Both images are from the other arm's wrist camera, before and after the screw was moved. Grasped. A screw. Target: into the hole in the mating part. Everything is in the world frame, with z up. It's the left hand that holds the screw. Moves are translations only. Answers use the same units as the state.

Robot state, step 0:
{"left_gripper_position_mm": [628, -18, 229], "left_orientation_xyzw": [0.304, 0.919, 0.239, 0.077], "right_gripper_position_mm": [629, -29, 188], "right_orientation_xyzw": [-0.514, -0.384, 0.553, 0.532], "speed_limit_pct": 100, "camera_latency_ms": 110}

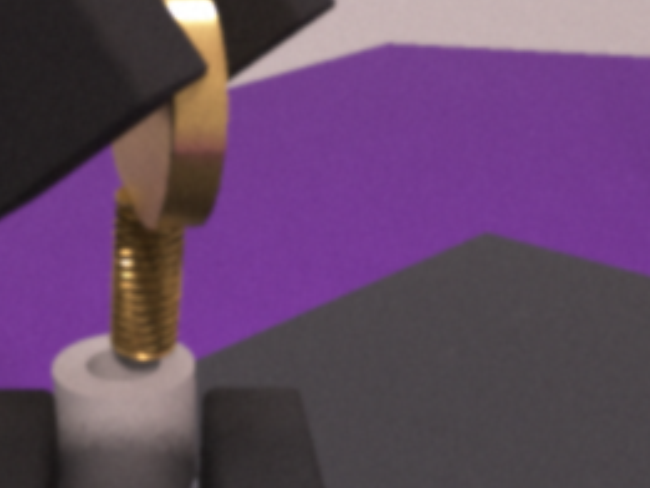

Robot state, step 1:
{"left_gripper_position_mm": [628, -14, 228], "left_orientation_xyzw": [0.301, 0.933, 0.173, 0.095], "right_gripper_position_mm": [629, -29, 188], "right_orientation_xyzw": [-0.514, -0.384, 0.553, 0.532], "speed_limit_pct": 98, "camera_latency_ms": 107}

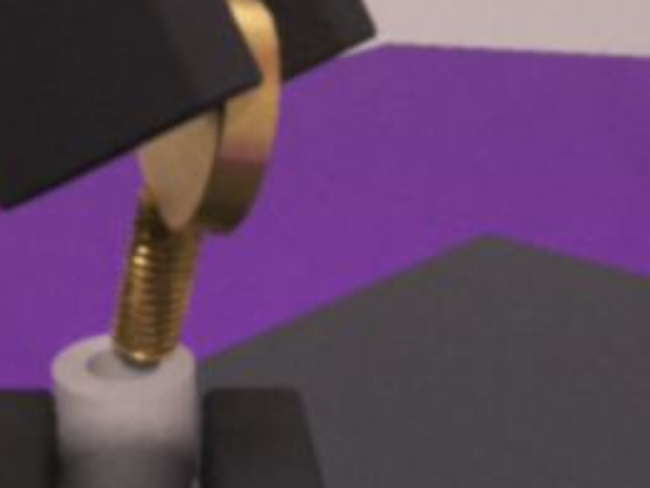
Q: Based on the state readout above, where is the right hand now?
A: [629, -29, 188]
